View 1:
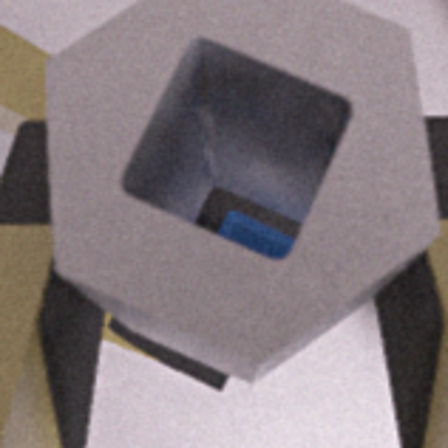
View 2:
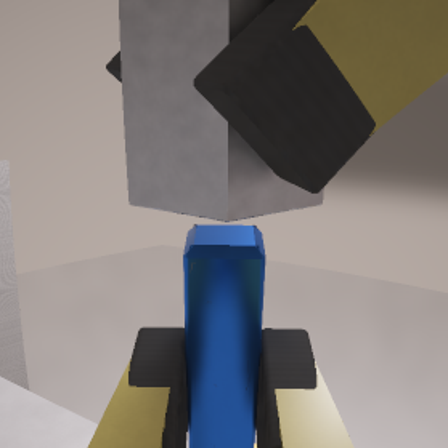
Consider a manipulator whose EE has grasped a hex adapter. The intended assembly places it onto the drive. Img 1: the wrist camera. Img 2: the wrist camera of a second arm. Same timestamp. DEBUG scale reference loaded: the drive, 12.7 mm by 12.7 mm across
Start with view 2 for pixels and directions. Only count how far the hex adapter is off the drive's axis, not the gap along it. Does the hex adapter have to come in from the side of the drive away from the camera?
No

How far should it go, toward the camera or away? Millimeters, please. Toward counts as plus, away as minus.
-2.1 mm
